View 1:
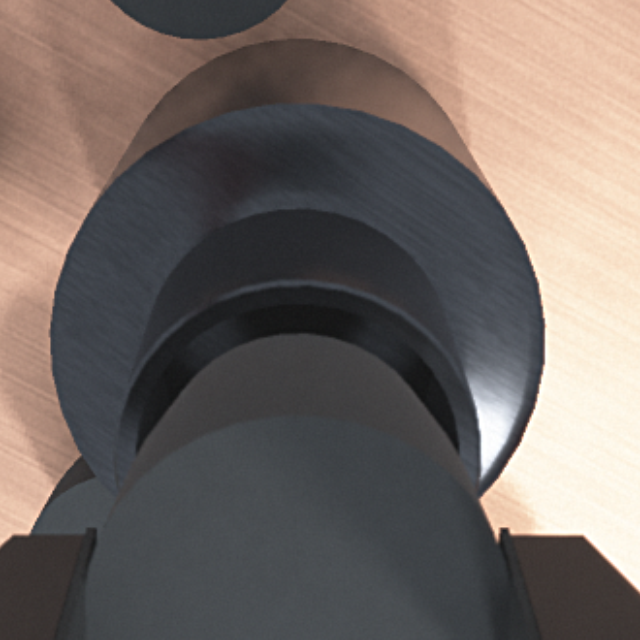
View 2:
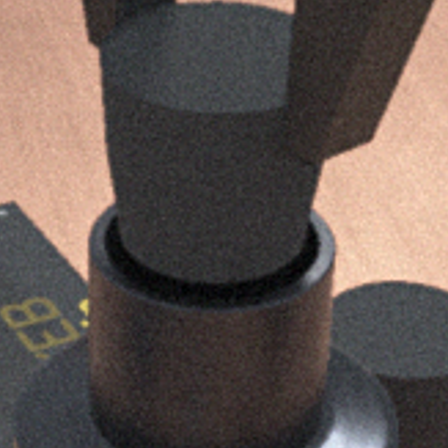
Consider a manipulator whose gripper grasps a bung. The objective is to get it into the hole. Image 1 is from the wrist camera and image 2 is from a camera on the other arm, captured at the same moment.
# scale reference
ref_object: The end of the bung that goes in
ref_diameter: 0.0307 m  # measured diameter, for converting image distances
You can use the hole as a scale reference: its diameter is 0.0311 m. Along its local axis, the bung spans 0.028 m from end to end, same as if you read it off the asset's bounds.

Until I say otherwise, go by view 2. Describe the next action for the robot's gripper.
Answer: It's lined up and straight, so push it straight in.
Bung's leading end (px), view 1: [297, 465]
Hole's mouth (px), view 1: [297, 459]
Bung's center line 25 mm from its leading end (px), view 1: [297, 595]
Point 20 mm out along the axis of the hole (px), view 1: [297, 556]
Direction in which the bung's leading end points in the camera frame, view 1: [0.00, -0.22, 0.97]
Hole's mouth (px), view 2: [211, 240]
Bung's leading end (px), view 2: [212, 231]
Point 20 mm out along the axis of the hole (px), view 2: [216, 117]
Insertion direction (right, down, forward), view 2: [0.00, 0.82, 0.58]
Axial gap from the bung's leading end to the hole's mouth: 0.0015 m
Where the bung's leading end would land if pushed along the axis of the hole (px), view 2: [211, 240]
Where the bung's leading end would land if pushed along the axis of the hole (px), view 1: [297, 459]
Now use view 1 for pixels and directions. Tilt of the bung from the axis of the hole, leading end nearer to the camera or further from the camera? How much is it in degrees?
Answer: 0 degrees
